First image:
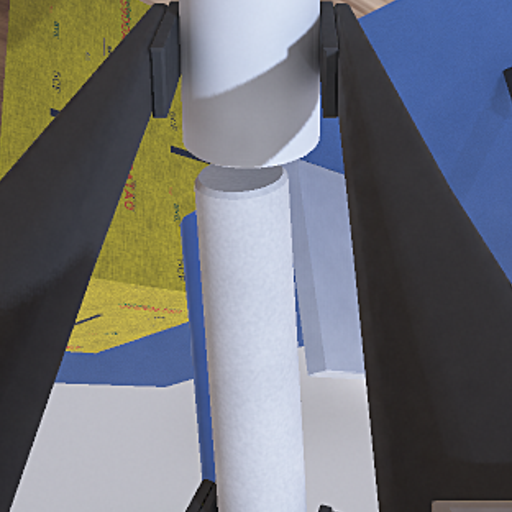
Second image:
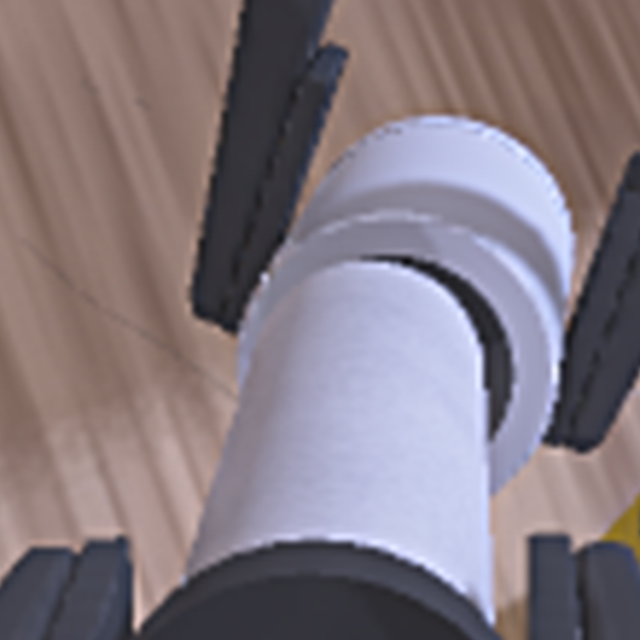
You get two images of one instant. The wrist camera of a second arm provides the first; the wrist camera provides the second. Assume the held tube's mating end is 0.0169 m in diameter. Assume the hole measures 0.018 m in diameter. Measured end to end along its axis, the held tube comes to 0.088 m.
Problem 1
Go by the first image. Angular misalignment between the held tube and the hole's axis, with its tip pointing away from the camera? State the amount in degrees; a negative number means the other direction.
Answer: 3

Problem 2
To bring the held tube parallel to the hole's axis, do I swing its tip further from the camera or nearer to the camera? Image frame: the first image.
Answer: Nearer

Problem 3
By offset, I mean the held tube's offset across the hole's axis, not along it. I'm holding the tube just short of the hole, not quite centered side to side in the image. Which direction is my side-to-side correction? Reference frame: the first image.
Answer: Rightward.

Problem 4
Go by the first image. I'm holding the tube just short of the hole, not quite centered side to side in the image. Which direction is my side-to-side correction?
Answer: Rightward.

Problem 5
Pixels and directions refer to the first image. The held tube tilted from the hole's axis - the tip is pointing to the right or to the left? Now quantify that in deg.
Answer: Left, 3 degrees
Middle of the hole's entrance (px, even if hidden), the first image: (251, 138)
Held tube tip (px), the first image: (241, 173)
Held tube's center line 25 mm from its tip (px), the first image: (249, 301)
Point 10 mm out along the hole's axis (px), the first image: (252, 189)
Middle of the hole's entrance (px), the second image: (395, 372)
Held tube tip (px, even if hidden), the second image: (368, 371)
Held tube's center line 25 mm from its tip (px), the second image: (357, 453)
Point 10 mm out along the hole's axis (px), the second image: (384, 405)
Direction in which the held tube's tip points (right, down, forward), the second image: [0.00, -0.21, 0.98]
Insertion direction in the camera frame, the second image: [0.06, -0.23, 0.97]
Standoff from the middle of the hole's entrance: 0.0063 m
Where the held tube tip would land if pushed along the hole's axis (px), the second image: (376, 351)
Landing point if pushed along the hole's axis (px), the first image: (240, 140)

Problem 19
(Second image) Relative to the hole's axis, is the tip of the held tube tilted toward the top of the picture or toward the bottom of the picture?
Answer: Down
